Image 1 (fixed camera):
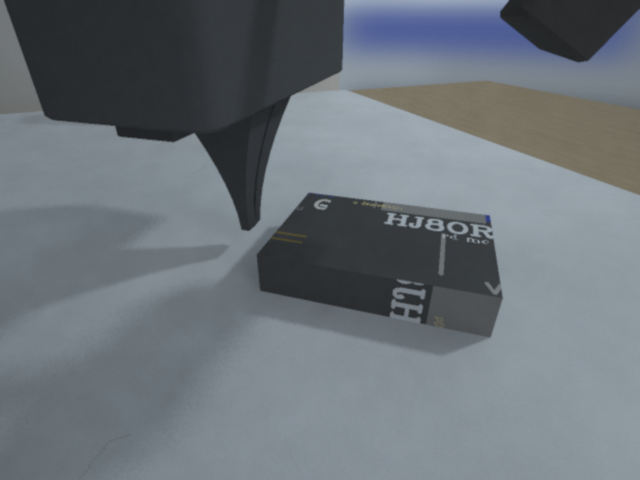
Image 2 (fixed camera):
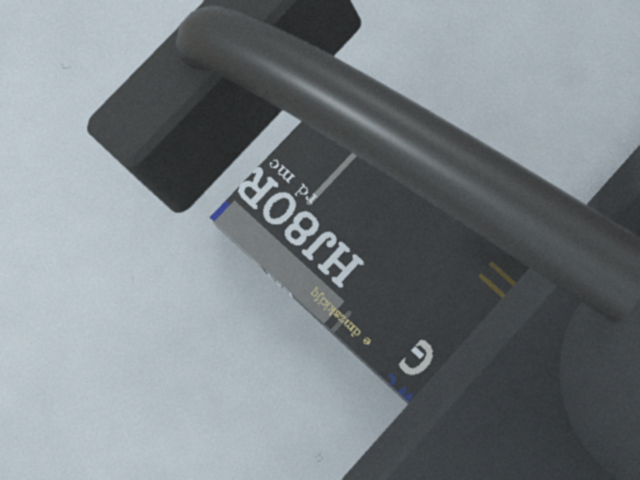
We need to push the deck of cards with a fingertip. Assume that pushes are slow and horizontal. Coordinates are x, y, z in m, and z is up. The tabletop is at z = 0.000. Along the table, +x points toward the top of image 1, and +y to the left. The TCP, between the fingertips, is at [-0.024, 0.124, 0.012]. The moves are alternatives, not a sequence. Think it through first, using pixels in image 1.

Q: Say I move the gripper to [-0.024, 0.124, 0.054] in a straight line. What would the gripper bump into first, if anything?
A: Path of the gripper's tip: [251, 225] to [242, 144]
Height above the table: 0.012 m to 0.054 m
Nothing is in the way.
Answer: Nothing

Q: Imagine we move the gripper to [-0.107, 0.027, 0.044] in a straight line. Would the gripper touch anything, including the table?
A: Path of the gripper's tip: [251, 225] to [542, 267]
Height above the table: 0.012 m to 0.044 m
After 0.019 m, a finger hits the deck of cards at [282, 224].
Answer: Yes

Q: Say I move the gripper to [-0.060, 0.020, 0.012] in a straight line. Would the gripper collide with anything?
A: Path of the gripper's tip: [251, 225] to [480, 265]
Height above the table: 0.012 m to 0.012 m
After 0.018 m, a finger hits the deck of cards at [287, 219].
Answer: Yes.

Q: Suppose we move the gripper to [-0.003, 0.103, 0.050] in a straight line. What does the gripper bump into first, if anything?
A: Path of the gripper's tip: [251, 225] to [292, 140]
Height above the table: 0.012 m to 0.050 m
Nothing is in the way.
Answer: Nothing

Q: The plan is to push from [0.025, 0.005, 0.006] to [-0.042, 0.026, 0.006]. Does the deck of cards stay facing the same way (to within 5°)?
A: Center of mass: [381, 250]
Path: [454, 196] to [452, 255]
Looking along the push, its line passes 0.032 m left of the center of mass.
Pushing on the left turns it clockwise.
Answer: No

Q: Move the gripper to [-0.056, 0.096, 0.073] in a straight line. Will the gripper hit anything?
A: Path of the gripper's tip: [251, 225] to [301, 119]
Height above the table: 0.012 m to 0.073 m
Nothing is in the way.
Answer: No
